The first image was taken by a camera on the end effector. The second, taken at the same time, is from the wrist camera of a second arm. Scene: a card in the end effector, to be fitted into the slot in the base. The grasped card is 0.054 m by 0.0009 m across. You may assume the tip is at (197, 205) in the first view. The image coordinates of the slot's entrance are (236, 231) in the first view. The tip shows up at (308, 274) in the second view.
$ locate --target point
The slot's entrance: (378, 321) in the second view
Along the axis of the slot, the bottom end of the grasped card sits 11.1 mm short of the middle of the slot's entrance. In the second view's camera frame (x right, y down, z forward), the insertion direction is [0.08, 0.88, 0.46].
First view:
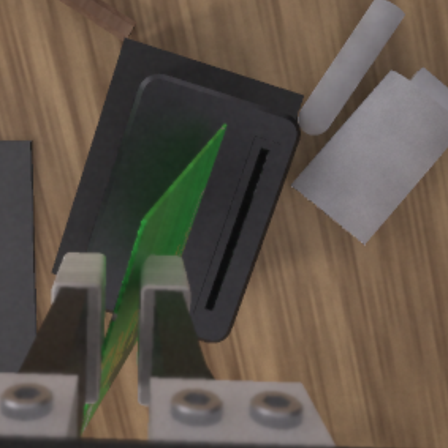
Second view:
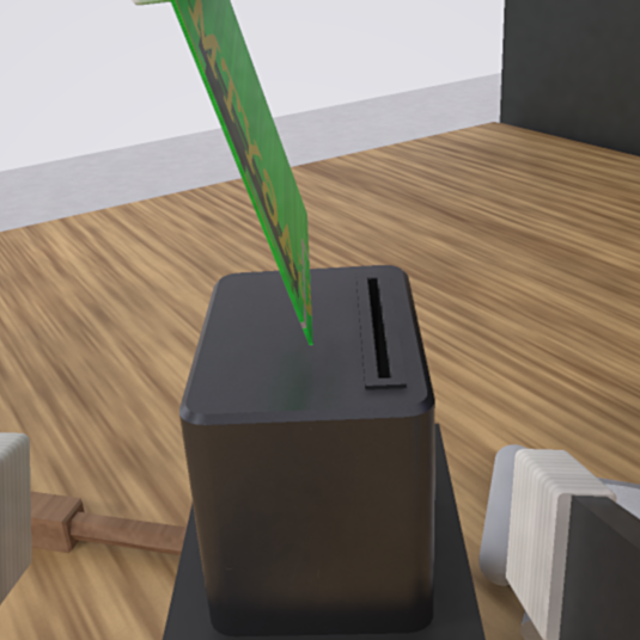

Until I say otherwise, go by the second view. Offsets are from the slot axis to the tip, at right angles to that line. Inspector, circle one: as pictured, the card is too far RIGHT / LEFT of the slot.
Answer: Left
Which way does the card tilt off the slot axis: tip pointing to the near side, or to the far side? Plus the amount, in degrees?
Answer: far side, 13°
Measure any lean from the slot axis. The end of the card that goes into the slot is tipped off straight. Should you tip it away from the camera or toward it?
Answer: toward
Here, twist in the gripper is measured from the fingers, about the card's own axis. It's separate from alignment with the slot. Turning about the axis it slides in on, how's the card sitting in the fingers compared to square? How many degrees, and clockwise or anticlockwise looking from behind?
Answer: 15 degrees clockwise
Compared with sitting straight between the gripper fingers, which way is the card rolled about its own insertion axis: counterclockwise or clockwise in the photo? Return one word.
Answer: clockwise
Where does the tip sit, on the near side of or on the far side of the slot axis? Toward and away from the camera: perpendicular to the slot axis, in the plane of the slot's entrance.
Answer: far side
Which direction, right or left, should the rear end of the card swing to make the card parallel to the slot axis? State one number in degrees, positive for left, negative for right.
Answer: -13
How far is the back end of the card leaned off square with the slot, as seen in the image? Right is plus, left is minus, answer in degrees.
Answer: -13°
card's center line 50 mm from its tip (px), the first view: (154, 269)
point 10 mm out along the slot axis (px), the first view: (241, 237)
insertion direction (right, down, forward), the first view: [0.01, -0.15, 0.99]
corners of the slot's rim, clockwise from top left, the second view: (367, 277), (377, 277), (391, 377), (379, 378)
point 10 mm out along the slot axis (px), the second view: (377, 283)
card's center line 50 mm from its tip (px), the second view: (237, 87)
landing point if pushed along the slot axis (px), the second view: (311, 315)
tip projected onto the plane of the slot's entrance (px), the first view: (194, 199)
